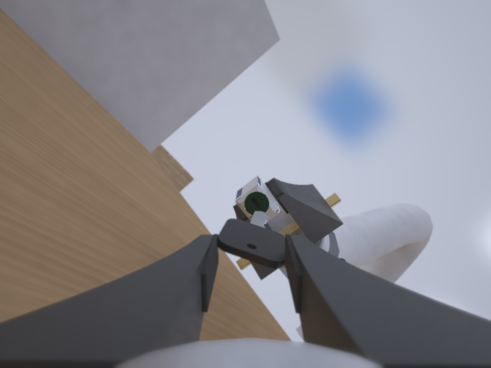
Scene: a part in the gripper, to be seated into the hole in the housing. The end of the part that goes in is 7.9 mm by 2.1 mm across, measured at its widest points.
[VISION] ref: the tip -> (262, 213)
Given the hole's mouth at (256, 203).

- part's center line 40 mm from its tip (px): (251, 247)
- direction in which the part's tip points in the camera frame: [0.15, -0.25, 0.96]
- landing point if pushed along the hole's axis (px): (261, 204)
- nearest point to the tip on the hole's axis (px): (256, 212)
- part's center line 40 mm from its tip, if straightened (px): (264, 242)
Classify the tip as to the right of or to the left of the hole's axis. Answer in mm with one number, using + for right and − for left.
2.8
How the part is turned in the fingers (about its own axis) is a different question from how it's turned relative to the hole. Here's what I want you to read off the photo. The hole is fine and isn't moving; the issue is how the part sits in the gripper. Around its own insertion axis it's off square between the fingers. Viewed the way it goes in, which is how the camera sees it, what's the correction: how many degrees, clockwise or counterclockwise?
17 degrees counterclockwise
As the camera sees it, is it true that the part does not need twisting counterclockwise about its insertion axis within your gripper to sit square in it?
No
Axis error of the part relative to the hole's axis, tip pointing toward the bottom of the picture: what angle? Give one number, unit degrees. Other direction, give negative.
-3
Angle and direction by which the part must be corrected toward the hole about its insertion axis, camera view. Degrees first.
34° clockwise
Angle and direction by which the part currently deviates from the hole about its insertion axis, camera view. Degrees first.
34° counterclockwise
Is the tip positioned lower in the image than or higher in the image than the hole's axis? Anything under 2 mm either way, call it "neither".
neither
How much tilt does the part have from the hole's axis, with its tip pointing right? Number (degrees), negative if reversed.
7
